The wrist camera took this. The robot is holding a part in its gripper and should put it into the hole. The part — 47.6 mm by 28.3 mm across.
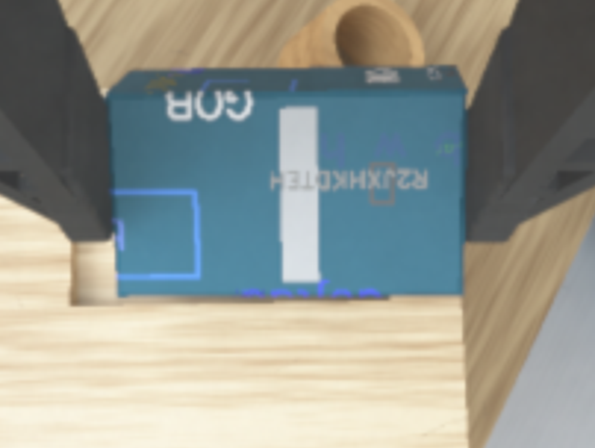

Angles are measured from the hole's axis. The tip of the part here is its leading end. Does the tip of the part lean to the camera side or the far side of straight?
It leans to the far side, by 30°.

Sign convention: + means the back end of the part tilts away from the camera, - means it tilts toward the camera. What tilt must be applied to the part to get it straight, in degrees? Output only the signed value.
+30

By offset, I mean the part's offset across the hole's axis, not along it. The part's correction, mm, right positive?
-11.0 mm

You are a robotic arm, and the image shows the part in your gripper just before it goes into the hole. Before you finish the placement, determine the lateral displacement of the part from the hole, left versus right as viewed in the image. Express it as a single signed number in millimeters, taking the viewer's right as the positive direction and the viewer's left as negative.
+11.0 mm

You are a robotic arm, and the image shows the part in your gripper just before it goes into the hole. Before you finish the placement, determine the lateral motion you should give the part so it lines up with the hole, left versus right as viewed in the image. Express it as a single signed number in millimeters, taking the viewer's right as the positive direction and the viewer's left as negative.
-11.0 mm

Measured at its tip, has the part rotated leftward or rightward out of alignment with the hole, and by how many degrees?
Rightward, 6°

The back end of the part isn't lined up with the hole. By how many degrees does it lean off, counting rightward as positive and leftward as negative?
-6°

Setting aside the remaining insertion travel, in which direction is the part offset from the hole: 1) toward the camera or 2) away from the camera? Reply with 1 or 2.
2

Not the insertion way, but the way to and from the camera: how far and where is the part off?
2.2 mm too far from the camera

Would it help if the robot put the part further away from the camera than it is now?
No
